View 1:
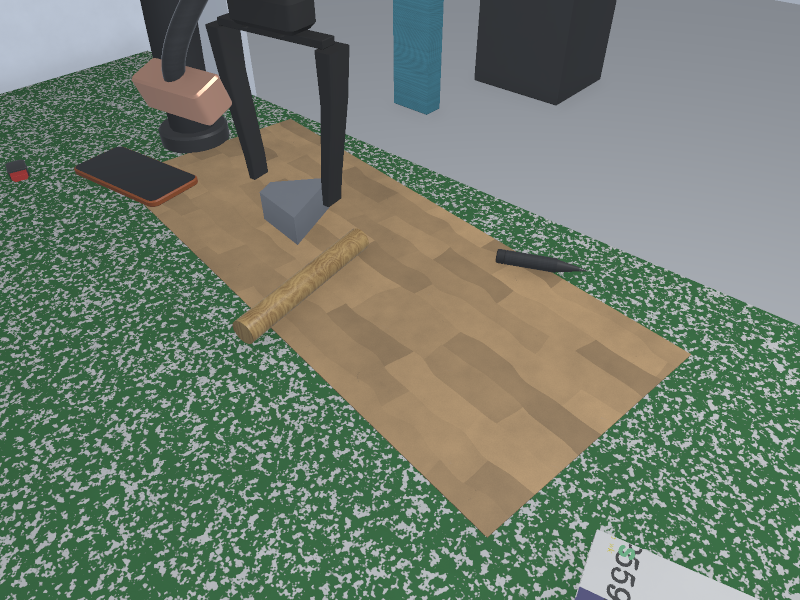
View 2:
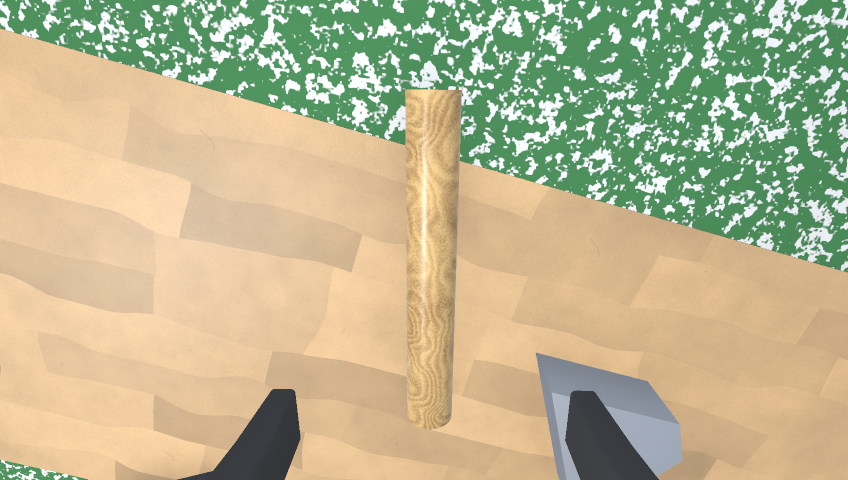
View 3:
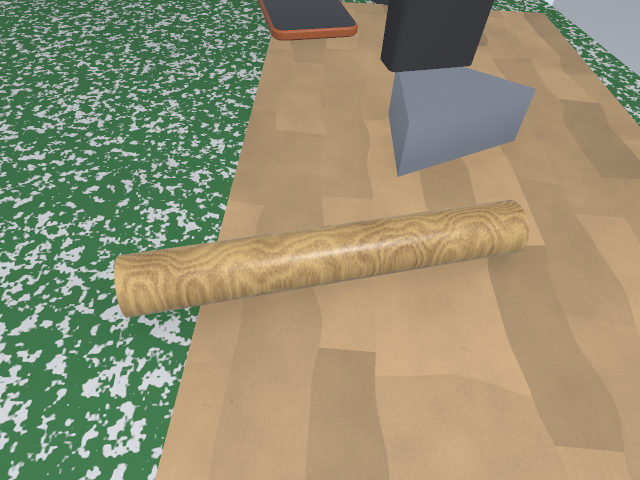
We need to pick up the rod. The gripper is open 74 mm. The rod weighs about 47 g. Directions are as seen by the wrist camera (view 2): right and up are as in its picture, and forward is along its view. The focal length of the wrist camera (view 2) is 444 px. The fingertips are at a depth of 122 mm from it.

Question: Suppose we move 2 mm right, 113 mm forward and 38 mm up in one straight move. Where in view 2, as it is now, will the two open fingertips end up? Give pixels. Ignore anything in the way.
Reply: [362, 260] and [502, 260]

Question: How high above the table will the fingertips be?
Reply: -6 mm

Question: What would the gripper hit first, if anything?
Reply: The table
